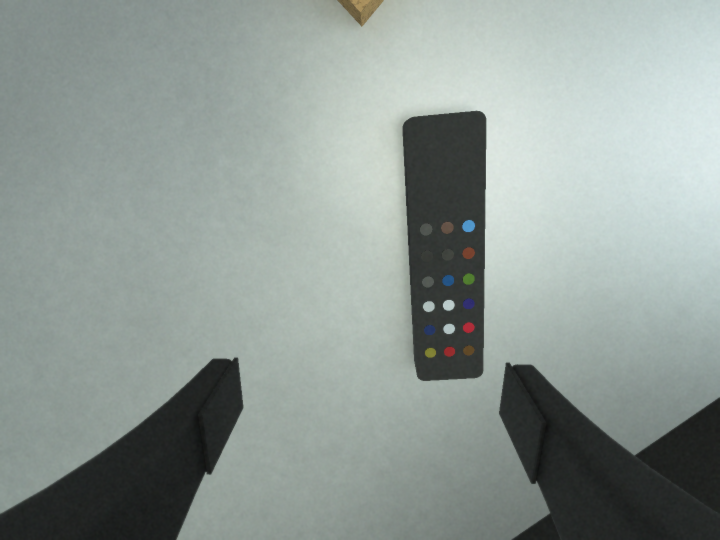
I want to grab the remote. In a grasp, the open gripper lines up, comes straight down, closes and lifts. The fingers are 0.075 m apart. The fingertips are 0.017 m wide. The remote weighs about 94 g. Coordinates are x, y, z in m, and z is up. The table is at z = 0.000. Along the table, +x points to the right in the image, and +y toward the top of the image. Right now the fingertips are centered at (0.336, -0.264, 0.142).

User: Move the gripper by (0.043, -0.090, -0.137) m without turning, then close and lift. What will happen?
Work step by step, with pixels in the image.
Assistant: Open fingertips: (378, 379) and (488, 381)
Their height above the table: 0.005 m
Way in: clear.
The fingers overlap it by 0.012 m from their tips.
They only catch its edge, so the first finger pushes it aside.
Answer: A finger catches its edge, and pushes it aside.
